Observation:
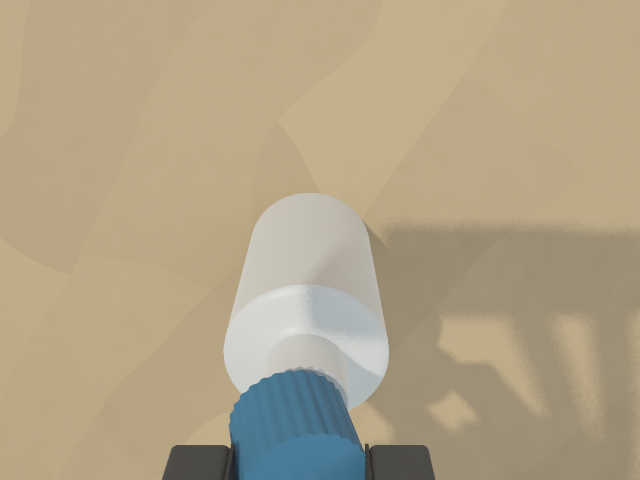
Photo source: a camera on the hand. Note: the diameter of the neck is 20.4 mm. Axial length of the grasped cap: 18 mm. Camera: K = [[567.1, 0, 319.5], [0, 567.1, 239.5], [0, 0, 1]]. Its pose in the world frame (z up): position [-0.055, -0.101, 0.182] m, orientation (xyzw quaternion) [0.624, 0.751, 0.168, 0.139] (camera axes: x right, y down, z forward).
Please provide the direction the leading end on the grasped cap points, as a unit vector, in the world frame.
[0.03, -0.24, -0.97]
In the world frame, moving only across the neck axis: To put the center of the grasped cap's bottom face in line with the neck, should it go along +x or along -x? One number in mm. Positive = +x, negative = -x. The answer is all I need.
-1
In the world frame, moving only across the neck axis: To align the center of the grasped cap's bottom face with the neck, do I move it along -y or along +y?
+y
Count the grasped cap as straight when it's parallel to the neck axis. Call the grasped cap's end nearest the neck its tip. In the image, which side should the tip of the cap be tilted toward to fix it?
Right
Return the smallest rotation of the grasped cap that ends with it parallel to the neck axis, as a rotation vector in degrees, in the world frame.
[14, 2, 0]
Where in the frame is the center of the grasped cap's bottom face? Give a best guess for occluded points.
[287, 417]
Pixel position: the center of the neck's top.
[304, 404]
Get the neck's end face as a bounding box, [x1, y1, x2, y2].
[261, 369, 347, 436]
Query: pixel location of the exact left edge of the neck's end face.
[261, 402]
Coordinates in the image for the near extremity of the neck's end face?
[306, 369]
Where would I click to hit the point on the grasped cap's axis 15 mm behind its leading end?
[301, 470]
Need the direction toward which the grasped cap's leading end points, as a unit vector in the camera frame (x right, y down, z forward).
[-0.24, -0.43, 0.87]
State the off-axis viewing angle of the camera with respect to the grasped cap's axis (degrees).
44 degrees
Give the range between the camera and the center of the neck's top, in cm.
13.5 cm
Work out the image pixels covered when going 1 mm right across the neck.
4.4
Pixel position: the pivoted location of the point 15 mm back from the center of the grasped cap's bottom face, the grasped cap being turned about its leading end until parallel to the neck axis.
[283, 470]
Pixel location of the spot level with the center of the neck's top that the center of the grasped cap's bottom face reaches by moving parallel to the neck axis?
[288, 403]
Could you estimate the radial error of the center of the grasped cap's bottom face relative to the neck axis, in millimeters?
4 mm
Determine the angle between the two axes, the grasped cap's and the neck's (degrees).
14 degrees
